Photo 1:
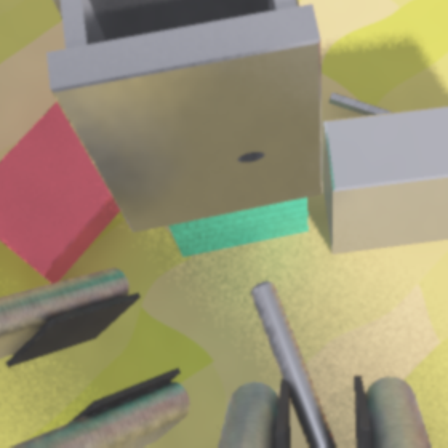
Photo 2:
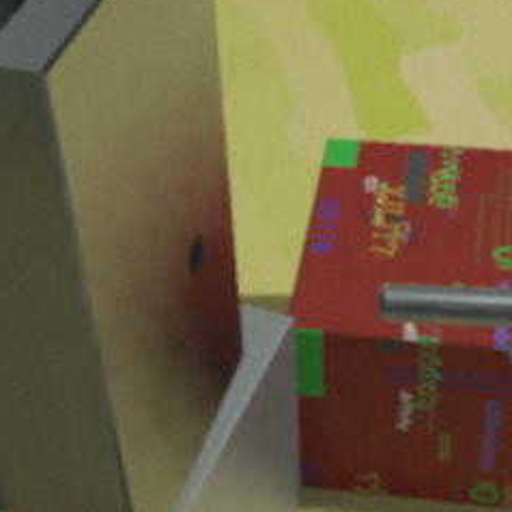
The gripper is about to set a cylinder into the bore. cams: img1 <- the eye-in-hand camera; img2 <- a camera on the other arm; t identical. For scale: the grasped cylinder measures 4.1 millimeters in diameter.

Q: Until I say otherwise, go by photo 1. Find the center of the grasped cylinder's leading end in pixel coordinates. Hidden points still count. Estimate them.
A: x=261, y=284
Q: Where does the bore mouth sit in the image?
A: x=251, y=157
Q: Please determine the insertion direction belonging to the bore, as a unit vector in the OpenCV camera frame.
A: [-0.21, -0.87, 0.45]
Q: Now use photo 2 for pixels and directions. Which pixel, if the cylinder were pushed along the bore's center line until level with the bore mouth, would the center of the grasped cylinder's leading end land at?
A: x=189, y=267
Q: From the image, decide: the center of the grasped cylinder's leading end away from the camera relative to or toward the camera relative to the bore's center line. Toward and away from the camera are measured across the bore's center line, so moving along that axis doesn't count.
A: toward
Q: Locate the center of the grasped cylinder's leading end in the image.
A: x=378, y=302
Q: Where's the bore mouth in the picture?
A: x=196, y=255
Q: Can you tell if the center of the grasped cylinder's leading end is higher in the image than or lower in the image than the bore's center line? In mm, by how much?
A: lower, 1 mm
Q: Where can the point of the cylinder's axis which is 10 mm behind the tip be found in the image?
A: x=473, y=306
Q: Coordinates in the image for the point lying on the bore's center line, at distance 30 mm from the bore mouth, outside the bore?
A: x=460, y=302
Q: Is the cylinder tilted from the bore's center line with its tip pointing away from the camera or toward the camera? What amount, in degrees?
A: toward, 7.4 deg
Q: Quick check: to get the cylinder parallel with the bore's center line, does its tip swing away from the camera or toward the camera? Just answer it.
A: away
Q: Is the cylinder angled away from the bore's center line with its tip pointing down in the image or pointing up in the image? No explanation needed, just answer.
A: down
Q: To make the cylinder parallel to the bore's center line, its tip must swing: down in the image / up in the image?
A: up
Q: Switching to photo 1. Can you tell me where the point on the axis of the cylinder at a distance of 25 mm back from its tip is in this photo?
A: x=319, y=438
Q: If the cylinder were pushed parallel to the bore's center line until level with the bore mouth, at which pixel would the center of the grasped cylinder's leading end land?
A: x=238, y=159
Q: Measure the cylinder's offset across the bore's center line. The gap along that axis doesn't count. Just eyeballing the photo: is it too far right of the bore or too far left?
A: It's too far left.
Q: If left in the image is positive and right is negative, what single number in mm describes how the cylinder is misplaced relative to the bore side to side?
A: +2 mm
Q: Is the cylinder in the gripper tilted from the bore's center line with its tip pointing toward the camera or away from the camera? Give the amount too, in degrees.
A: away, 0.3 deg
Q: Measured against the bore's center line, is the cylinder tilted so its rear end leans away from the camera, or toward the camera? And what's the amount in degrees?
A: toward, 0.3 deg
